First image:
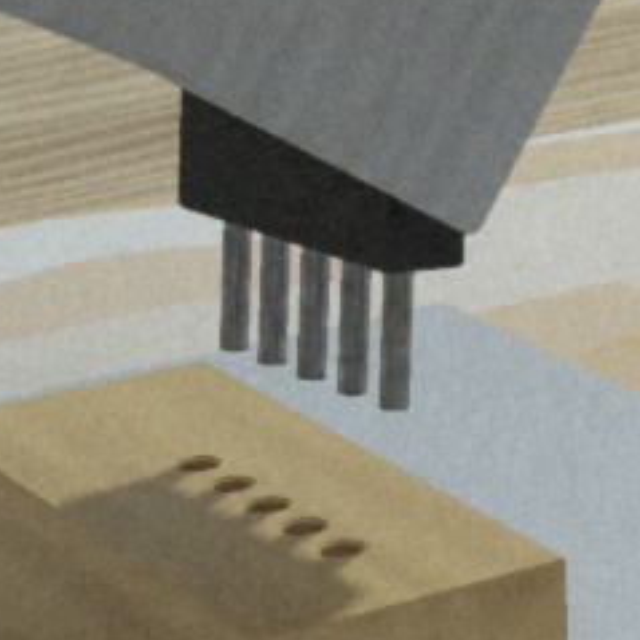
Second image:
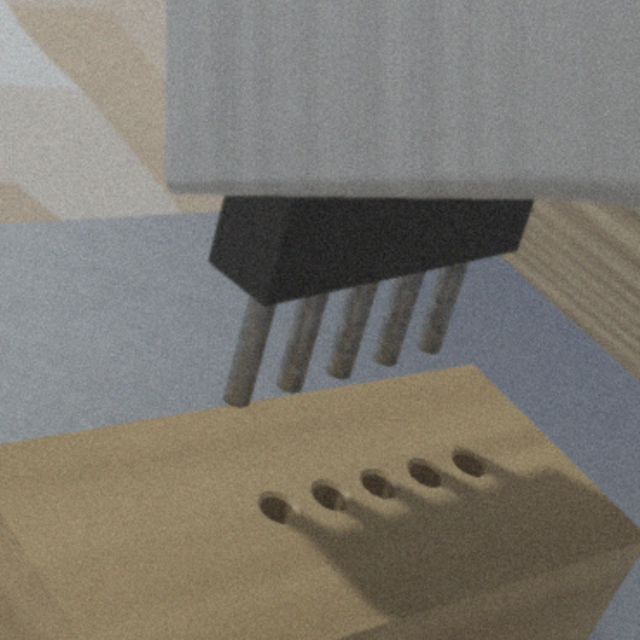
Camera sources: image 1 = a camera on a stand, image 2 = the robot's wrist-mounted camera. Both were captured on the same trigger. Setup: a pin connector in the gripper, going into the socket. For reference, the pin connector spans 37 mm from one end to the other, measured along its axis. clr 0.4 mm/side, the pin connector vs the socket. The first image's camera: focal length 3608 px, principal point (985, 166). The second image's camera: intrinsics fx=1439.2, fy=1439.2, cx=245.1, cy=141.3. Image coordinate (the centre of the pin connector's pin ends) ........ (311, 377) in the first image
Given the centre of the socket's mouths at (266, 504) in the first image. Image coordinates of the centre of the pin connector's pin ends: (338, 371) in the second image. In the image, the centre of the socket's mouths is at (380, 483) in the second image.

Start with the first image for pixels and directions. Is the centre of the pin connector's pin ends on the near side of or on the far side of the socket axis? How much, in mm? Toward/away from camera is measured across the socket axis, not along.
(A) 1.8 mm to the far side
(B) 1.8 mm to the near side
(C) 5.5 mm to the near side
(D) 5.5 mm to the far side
D

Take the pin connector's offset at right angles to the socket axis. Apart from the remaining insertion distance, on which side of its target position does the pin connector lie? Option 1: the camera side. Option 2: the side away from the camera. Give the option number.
2

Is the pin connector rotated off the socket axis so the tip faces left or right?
left
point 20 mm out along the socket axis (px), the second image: (485, 272)
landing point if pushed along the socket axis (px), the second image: (305, 441)
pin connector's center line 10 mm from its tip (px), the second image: (372, 256)

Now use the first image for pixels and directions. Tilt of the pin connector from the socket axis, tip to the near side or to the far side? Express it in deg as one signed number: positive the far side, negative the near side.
-6

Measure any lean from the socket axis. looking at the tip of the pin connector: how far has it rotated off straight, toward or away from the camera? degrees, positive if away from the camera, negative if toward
-6°
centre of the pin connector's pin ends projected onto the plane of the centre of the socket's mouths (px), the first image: (316, 473)
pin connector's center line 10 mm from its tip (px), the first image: (316, 233)

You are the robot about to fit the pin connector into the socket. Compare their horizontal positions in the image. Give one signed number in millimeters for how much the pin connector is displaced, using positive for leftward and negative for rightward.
-3.4 mm
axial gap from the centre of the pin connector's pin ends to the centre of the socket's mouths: 6.9 mm

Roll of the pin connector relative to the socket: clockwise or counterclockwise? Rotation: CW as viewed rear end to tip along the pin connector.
counterclockwise
